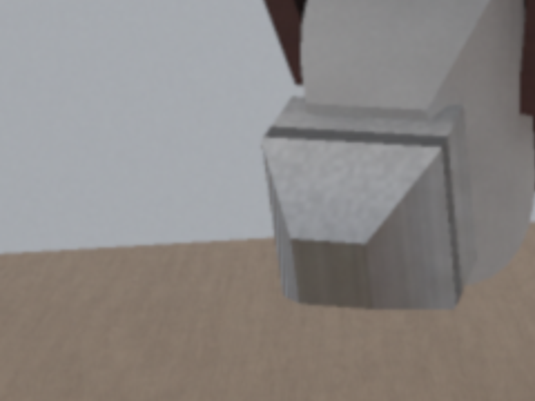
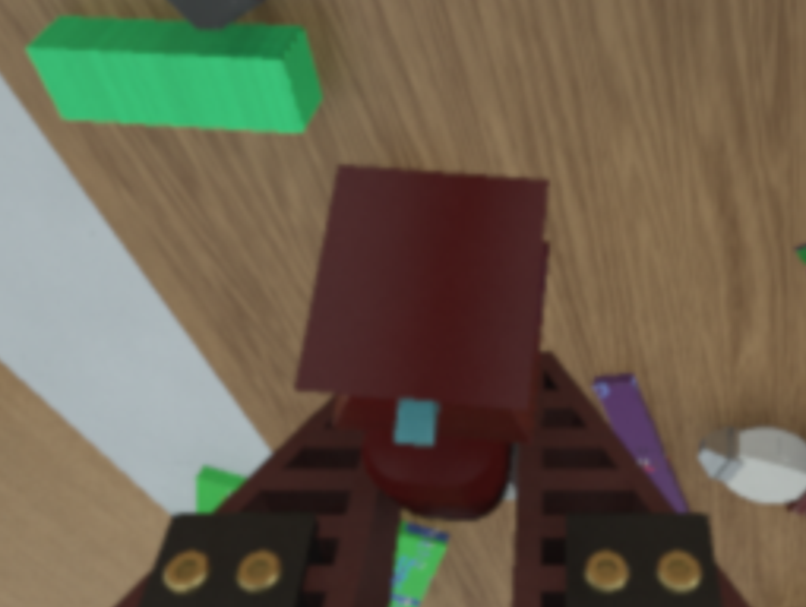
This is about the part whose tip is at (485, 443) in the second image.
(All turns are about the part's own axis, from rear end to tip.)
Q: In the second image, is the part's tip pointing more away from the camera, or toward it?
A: Away
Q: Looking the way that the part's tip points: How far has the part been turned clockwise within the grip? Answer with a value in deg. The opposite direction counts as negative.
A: 5
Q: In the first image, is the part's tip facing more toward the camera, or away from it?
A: Toward
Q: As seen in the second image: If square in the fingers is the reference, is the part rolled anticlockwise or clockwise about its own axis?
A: Clockwise
